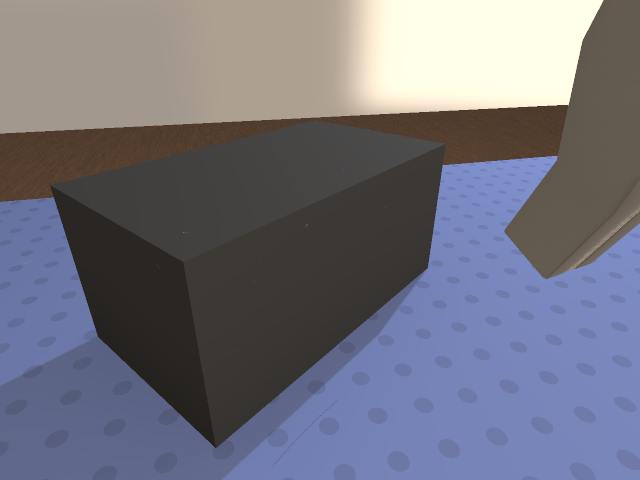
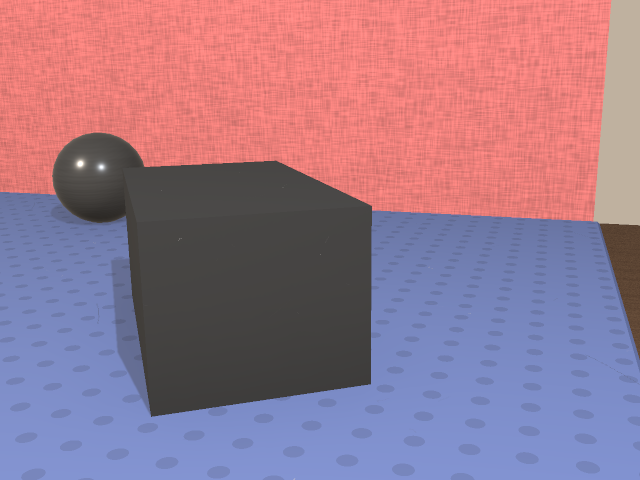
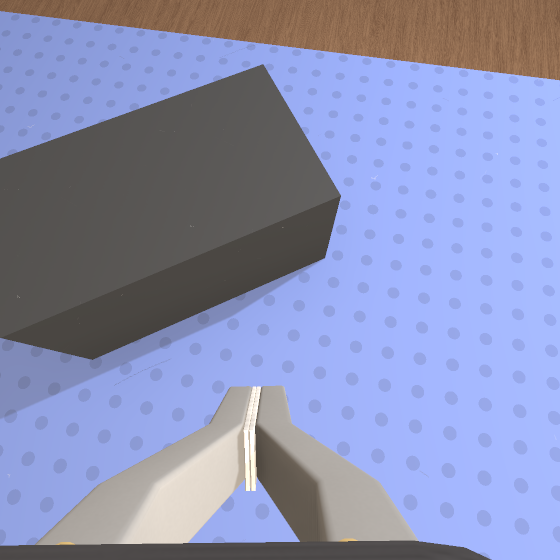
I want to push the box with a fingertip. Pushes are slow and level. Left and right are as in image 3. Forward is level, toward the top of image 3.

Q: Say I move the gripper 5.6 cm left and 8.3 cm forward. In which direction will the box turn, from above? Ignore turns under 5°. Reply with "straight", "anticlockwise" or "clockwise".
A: clockwise

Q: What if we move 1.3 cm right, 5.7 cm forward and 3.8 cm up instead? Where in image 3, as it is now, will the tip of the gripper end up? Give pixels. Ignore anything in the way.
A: (297, 200)
